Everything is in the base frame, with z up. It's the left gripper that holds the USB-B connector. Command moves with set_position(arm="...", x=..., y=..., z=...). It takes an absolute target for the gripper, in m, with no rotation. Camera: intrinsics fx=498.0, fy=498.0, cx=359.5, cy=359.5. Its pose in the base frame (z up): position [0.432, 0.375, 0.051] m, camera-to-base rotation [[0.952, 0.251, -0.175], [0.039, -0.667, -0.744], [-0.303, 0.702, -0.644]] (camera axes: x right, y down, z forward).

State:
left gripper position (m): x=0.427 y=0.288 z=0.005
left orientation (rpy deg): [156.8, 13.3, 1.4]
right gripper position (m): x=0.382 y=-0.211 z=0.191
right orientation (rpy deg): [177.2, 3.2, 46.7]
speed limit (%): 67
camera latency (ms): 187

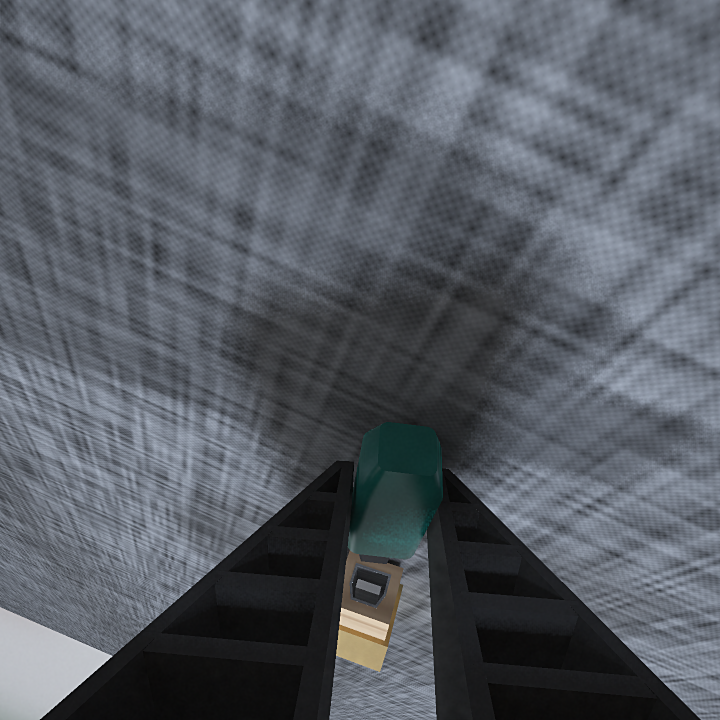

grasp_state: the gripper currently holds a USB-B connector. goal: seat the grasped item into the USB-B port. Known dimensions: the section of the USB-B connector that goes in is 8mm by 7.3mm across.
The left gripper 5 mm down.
set_position(arm="left", x=0.427, y=0.288, z=0.000)

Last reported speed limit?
67%
